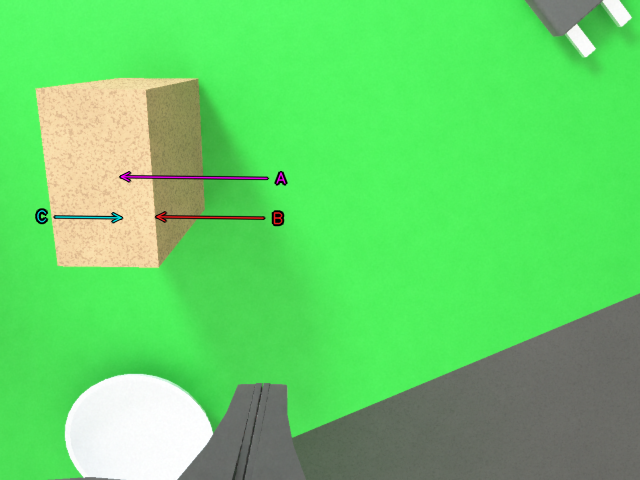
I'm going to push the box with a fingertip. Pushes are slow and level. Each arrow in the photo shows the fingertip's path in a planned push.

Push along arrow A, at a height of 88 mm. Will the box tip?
Yes
